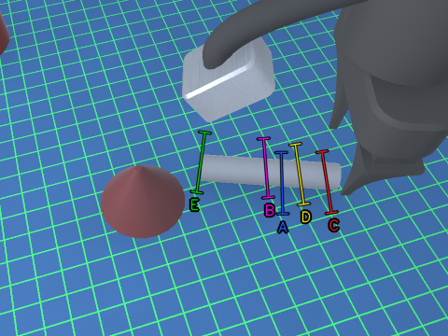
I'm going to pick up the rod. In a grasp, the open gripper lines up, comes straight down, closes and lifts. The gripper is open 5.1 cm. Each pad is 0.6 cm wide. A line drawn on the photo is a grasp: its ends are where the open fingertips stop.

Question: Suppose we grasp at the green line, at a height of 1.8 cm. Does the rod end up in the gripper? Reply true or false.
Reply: false
